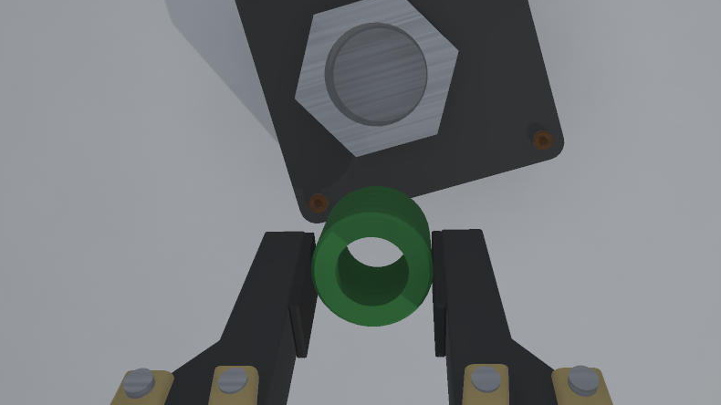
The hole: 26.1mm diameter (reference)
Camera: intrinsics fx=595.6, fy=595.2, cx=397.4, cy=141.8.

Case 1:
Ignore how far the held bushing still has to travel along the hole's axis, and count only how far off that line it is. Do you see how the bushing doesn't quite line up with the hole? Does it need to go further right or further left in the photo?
It needs to go further left.
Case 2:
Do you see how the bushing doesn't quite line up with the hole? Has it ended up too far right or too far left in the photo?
It's ended up too far right.
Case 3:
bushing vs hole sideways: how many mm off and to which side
0.8 mm, right
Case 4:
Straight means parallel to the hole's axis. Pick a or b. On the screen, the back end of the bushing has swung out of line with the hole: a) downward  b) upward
a
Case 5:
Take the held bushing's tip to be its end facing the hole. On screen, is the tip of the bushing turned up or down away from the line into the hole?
up
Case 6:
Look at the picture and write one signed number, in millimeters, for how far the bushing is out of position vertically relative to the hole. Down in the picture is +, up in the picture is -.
+39.0 mm
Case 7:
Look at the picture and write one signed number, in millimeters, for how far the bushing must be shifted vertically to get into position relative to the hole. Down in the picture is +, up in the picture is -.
-39.0 mm
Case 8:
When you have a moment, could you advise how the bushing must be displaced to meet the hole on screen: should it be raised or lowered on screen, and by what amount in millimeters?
Raised, 39.0 mm
